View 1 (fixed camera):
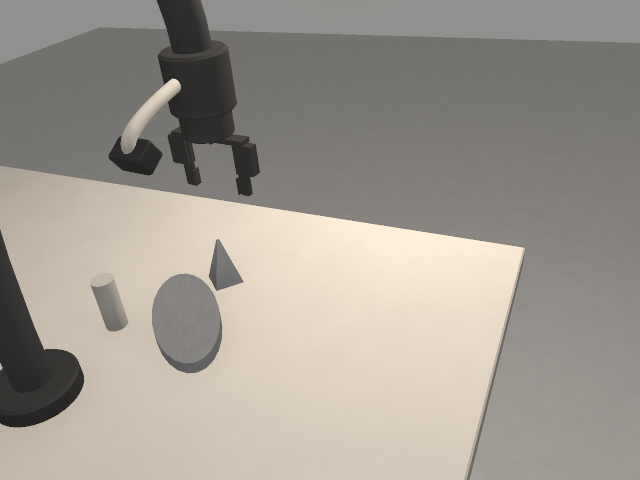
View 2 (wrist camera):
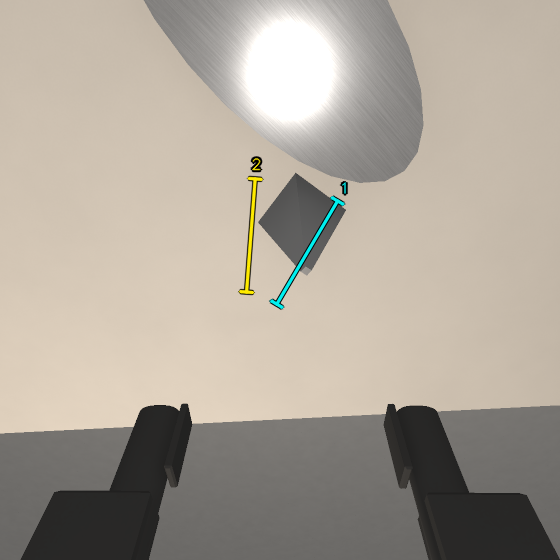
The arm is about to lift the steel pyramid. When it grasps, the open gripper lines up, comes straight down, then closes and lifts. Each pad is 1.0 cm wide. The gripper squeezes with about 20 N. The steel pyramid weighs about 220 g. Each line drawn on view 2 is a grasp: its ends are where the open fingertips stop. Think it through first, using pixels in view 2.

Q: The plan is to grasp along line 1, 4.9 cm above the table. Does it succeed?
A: Open fingertips: (276, 304) and (337, 200)
Way in: clear.
The fingers overlap it by 1.1 cm from their tips.
Width at the pads: 1.0 cm
Once gripped, the pads press on it about 15° from head-on.
Weight: about 220 g
Center of mass: (302, 228), 0.0 cm horizontally from the middle of where it's gripped
The pads can hold that.
Answer: Yes.
